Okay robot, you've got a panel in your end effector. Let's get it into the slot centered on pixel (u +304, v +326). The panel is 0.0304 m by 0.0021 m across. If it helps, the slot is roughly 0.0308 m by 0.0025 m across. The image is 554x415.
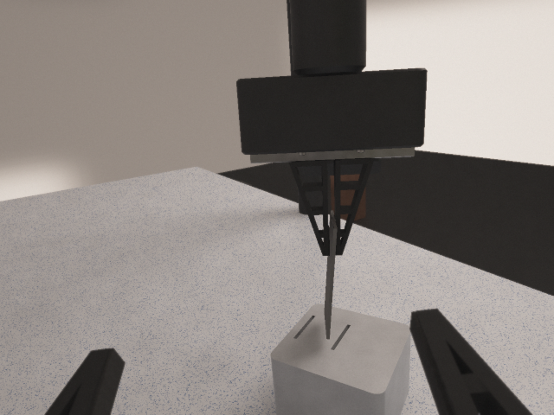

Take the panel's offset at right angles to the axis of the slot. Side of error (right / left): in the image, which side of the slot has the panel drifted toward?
Right
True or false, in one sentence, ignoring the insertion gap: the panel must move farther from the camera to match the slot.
True, it must move farther from the camera.
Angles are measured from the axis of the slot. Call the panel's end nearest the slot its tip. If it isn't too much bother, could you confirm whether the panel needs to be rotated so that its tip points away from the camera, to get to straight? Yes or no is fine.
No
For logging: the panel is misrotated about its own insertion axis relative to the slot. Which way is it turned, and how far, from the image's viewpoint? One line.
counterclockwise 27 degrees
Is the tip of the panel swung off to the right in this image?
No.
